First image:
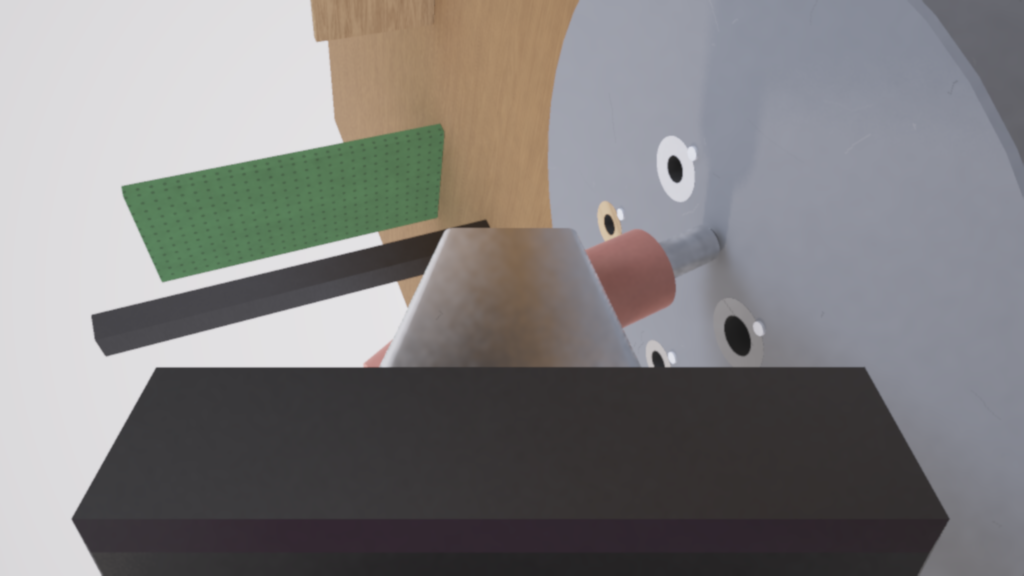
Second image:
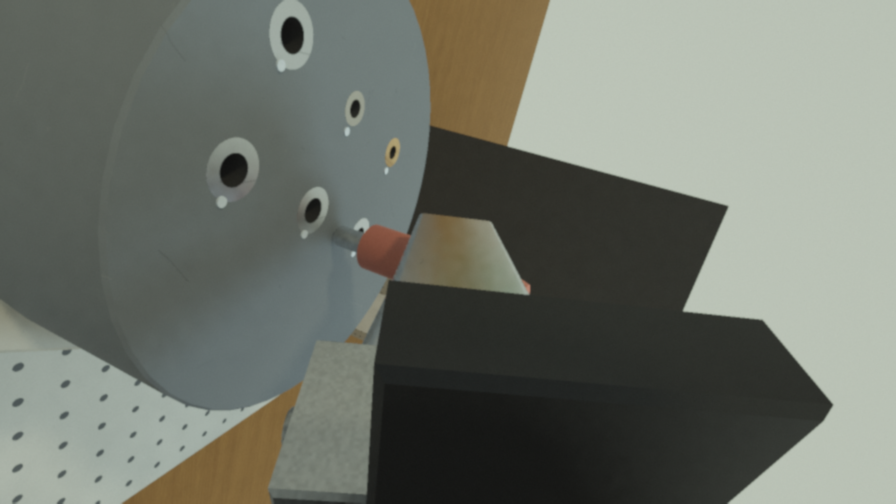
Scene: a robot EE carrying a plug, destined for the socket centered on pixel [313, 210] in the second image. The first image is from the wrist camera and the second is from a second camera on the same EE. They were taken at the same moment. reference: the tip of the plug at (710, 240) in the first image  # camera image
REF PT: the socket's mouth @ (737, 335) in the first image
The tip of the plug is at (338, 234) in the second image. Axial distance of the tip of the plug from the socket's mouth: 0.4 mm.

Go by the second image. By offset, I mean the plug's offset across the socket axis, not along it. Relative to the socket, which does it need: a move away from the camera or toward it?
toward

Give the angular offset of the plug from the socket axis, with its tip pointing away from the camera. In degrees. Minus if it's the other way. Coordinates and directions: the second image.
8

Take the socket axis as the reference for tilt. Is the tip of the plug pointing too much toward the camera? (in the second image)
No

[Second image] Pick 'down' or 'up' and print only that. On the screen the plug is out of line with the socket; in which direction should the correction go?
up

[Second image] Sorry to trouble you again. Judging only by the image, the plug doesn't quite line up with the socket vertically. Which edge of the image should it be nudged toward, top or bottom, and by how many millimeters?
Top, 3.5 mm
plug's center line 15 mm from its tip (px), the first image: (625, 279)
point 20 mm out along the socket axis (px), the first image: (616, 375)
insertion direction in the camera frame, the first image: [0.92, -0.25, 0.31]
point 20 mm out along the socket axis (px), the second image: (388, 237)
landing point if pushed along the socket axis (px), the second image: (336, 234)
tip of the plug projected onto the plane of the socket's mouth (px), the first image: (713, 239)
